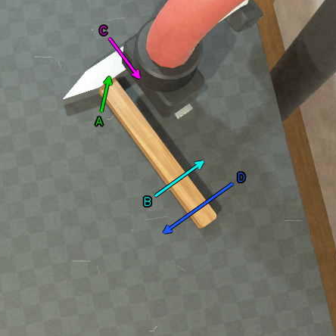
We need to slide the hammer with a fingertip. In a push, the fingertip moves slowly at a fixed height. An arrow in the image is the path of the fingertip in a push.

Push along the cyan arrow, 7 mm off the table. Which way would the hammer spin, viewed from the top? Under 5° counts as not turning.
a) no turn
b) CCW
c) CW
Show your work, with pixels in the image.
The push goes from (155, 195) to (202, 162).
In the image, it goes mostly right.
The center of mass is at (109, 84).
The push's line passes below the center of mass.
Pushing right, below the center of mass, turns it counterclockwise.
Answer: b
